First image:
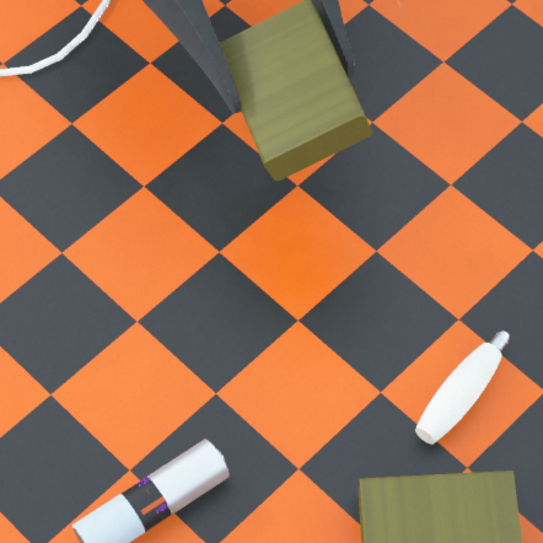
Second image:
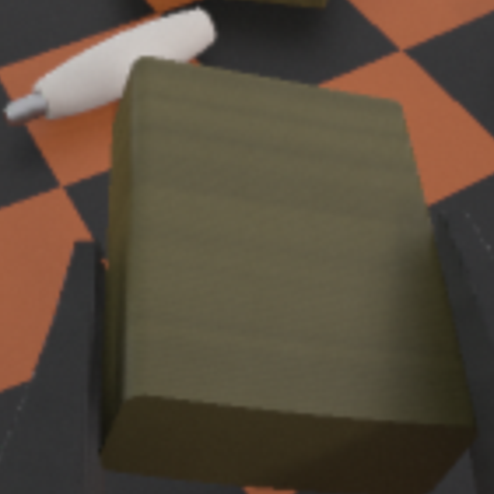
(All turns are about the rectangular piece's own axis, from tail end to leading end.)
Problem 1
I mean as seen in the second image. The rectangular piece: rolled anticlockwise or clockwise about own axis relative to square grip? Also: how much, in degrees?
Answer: 18 degrees clockwise
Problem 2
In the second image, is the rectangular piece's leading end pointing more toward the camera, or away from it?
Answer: Away
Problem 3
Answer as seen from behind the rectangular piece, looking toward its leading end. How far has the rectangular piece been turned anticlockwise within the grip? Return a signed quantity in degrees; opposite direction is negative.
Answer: -18
